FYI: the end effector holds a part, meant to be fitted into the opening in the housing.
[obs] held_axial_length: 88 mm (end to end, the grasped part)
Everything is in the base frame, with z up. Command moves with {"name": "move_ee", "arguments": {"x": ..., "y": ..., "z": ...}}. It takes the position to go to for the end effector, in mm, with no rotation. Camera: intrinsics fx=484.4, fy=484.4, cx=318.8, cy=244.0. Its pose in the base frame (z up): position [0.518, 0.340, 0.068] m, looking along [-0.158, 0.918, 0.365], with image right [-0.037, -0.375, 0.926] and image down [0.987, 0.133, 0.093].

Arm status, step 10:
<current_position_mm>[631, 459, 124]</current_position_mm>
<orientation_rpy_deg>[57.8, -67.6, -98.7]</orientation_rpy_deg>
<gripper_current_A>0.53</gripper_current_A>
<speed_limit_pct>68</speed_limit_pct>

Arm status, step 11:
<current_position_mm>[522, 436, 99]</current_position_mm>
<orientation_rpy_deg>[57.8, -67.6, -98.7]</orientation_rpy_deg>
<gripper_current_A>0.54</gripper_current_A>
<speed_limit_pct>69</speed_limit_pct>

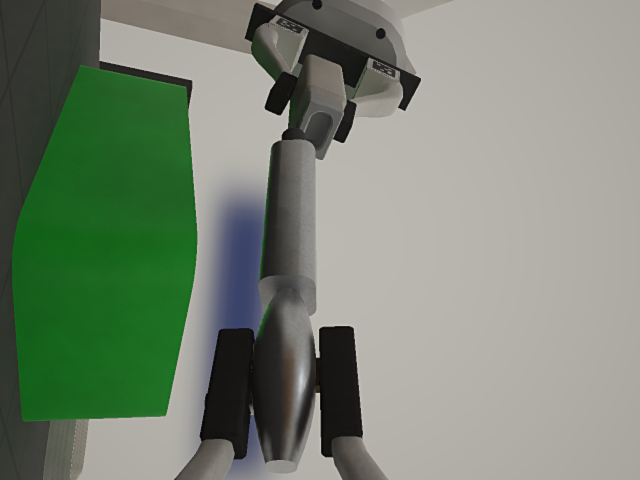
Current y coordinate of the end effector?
436
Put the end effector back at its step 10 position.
{"name": "move_ee", "arguments": {"x": 631, "y": 459, "z": 124}}
